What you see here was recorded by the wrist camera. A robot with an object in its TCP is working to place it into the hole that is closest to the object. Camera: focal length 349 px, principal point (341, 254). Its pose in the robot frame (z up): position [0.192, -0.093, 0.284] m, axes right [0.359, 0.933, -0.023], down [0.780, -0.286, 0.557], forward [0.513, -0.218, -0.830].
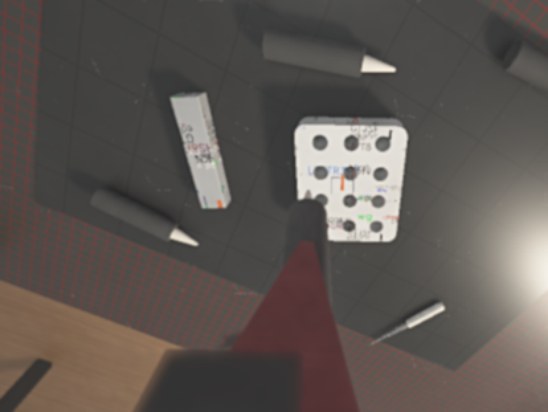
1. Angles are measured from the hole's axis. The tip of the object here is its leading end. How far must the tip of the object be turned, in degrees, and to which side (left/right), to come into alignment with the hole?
5.8 degrees, right
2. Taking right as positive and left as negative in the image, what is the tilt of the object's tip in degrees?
-5.8°
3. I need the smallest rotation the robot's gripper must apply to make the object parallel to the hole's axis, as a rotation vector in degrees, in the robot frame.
[3, -6, 0]
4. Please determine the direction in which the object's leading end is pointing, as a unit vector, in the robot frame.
[-0.10, -0.05, -0.99]
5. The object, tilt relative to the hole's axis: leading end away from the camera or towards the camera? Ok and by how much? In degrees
Towards, 3.1 degrees
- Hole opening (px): (320, 142)
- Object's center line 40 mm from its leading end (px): (307, 234)
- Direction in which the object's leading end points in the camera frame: [-0.06, -0.62, 0.78]
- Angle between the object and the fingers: 6.8 degrees
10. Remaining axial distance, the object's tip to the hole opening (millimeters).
Unclear at this size: roughly 67 to 96 mm. A closer look would help.
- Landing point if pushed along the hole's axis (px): (320, 143)
